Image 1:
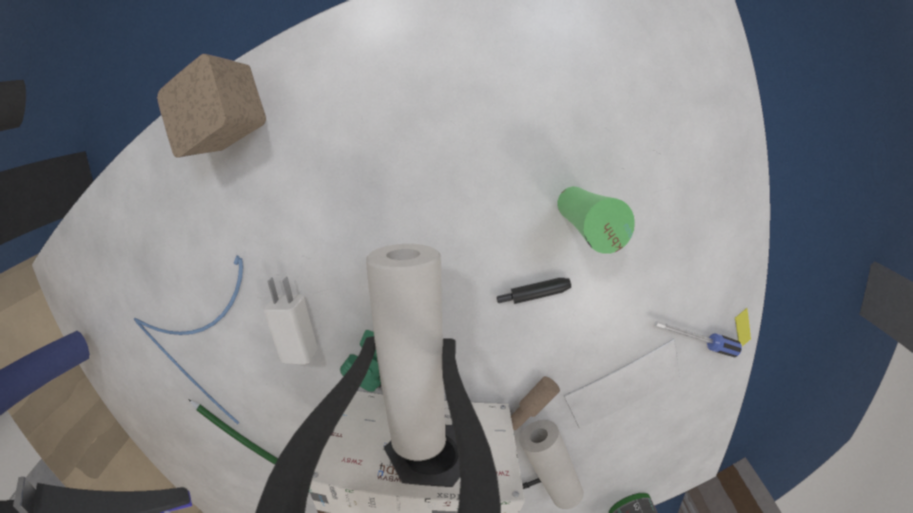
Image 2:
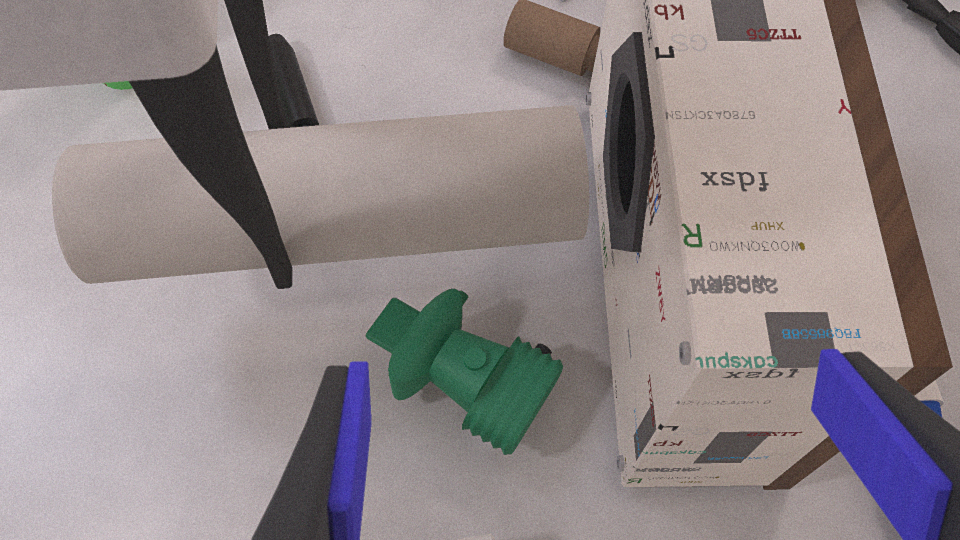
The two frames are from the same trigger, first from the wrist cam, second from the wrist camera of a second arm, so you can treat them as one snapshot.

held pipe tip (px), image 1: (418, 439)
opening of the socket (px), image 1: (429, 451)
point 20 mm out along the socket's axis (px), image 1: (431, 433)
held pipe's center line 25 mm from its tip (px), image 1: (415, 414)
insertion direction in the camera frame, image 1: [-0.09, 0.94, 0.34]
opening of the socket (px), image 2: (621, 148)
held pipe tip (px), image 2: (575, 173)
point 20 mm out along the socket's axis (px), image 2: (547, 148)
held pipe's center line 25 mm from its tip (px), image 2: (482, 180)
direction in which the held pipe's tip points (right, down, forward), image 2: [0.99, -0.09, 0.06]
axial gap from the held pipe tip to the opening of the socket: 0.0130 m
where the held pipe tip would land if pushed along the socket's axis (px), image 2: (624, 172)
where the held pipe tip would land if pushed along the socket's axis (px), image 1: (417, 450)
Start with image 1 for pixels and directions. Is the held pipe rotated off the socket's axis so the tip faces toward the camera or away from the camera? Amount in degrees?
toward, 0.5 degrees
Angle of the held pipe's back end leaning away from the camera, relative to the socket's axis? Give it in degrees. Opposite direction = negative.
0.5
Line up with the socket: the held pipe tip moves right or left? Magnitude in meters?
right, 0.0082 m
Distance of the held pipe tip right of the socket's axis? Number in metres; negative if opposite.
-0.0082
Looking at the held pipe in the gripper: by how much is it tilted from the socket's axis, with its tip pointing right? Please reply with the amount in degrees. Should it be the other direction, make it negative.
5.2
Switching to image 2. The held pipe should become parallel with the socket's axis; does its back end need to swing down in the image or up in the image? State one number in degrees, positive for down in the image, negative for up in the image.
-4.6
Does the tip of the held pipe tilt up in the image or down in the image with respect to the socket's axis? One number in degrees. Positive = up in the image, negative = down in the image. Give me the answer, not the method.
4.6
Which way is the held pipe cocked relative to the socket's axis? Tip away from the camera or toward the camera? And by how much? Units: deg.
away, 2.6 degrees
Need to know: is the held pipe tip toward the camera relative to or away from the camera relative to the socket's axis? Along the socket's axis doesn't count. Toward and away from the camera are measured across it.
toward
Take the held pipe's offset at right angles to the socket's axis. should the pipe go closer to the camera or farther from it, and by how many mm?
farther from the camera, 4.8 mm
